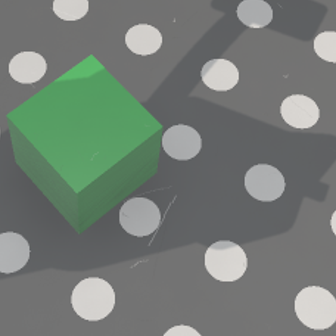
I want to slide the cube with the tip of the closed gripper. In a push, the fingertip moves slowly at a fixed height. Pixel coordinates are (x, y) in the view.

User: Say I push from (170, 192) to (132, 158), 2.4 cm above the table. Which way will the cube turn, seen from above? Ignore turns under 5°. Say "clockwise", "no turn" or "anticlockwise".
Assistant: anticlockwise
